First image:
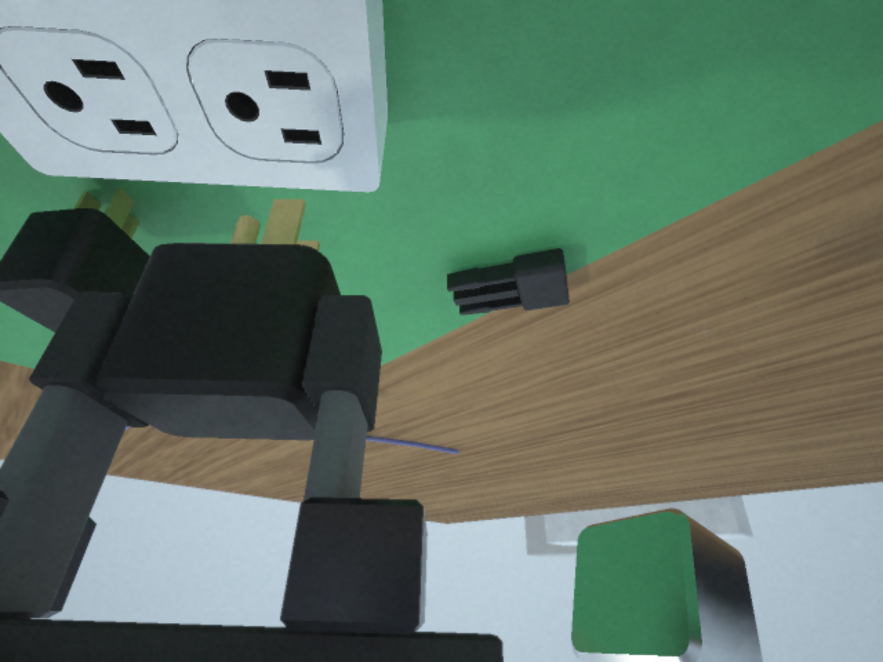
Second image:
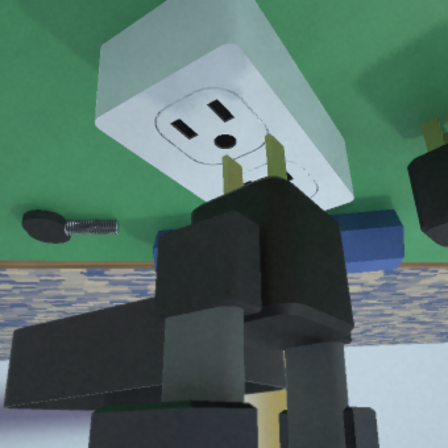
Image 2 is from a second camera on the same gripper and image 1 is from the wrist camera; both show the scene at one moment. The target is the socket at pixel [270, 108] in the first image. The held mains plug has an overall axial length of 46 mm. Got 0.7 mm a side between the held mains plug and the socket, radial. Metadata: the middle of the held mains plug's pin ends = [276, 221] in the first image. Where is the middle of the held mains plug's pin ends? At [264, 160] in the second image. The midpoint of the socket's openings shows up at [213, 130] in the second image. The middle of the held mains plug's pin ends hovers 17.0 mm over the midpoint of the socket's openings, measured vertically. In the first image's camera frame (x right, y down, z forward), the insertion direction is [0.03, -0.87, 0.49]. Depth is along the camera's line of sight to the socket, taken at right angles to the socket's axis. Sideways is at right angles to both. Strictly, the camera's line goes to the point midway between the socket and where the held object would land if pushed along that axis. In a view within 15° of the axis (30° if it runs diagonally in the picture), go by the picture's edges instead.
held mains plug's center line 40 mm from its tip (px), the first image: [230, 388]
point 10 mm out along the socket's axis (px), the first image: [260, 140]
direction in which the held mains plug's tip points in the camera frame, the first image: [0.03, -0.87, 0.49]
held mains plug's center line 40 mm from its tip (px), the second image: [276, 310]
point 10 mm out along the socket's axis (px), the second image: [214, 160]
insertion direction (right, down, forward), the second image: [-0.08, -0.94, 0.34]
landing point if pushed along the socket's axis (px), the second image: [259, 107]
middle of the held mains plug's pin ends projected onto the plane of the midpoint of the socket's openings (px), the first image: [290, 169]

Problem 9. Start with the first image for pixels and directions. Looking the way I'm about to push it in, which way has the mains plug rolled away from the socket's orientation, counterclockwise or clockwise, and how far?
Counterclockwise, 3°.

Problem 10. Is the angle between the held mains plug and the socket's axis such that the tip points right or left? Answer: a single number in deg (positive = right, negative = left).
0

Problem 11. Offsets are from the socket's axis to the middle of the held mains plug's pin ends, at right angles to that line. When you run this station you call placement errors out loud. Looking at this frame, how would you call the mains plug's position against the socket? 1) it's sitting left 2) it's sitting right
2

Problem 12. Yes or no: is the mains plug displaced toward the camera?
No

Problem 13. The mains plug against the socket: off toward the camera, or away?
away
